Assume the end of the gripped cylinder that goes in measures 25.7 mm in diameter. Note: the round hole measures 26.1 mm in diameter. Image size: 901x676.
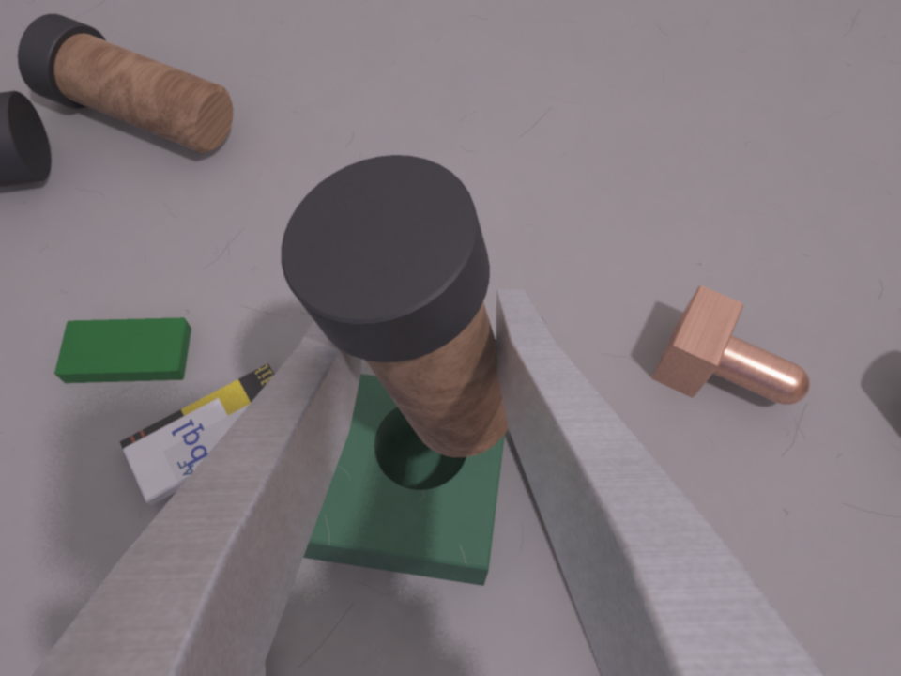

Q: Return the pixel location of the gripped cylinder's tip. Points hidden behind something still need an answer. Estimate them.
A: (463, 410)
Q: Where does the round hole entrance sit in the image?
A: (421, 443)
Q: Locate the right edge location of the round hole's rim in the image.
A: (468, 443)
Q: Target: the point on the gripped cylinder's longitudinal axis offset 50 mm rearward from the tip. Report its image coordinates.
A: (415, 313)
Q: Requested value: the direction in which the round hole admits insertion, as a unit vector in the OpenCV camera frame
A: [-0.01, 0.47, 0.88]
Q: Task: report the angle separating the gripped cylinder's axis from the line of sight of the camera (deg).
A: 23.9 deg
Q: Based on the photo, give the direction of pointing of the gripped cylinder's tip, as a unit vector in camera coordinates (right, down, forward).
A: [0.20, 0.45, 0.87]
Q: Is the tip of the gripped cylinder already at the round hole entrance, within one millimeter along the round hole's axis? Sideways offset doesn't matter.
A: no
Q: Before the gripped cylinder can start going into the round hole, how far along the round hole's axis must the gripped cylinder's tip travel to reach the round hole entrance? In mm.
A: 22.1 mm
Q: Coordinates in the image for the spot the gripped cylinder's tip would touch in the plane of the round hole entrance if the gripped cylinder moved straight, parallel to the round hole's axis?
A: (461, 440)
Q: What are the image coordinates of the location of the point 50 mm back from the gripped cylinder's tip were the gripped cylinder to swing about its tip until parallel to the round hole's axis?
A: (470, 309)
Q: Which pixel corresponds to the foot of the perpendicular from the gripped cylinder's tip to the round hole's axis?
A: (418, 413)
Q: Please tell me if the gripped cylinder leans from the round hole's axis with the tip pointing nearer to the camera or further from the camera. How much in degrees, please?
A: further, 0.2 deg
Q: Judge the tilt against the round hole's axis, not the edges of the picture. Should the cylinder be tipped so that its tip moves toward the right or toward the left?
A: Its tip should move toward the left.
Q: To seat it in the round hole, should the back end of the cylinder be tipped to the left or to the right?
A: right
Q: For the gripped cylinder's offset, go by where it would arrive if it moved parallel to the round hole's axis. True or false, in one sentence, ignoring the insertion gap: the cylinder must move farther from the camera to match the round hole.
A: False, it must not move farther from the camera.
